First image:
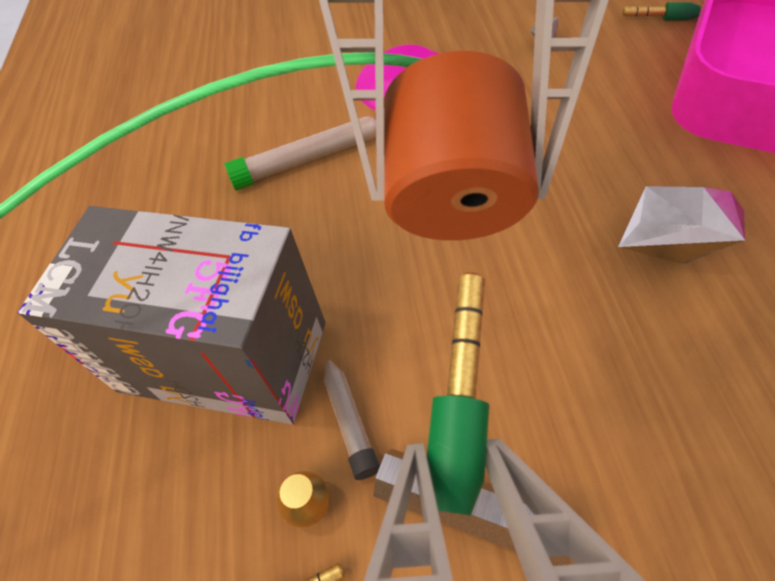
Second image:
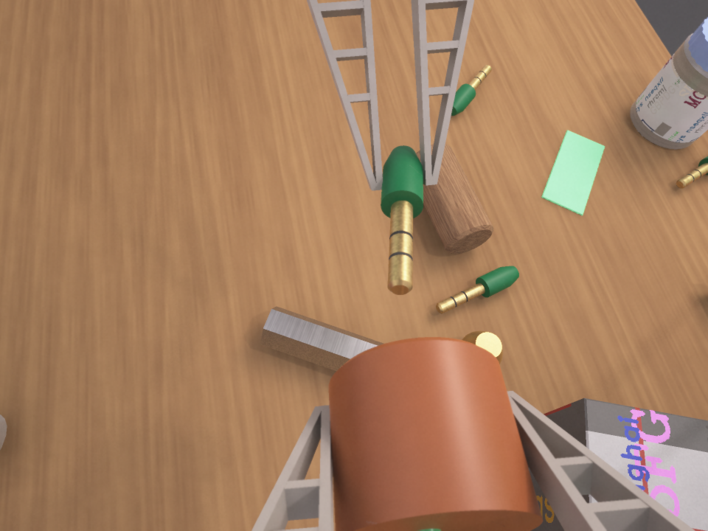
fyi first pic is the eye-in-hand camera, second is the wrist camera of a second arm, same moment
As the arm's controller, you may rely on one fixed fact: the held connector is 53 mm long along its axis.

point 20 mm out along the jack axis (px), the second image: (391, 296)
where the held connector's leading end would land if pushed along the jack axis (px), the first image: (465, 198)
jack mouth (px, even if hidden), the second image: (402, 368)
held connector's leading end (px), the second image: (399, 290)
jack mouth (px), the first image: (474, 199)
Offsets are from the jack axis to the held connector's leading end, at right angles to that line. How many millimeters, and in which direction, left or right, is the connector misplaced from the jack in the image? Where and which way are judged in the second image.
2.3 mm, right
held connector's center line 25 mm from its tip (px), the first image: (462, 379)
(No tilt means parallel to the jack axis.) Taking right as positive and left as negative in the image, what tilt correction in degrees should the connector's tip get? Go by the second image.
9°
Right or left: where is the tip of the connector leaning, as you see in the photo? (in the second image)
left
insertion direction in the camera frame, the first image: [-0.02, -0.93, 0.37]
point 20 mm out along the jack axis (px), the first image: (480, 272)
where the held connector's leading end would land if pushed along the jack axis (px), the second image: (412, 366)
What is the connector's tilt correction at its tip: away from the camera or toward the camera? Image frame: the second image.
The tip needs 2° away from the camera.
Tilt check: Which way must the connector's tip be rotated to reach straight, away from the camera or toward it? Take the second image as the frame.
The tip must be rotated 2° away from the camera.
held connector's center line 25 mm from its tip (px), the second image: (401, 218)
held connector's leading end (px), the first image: (472, 276)
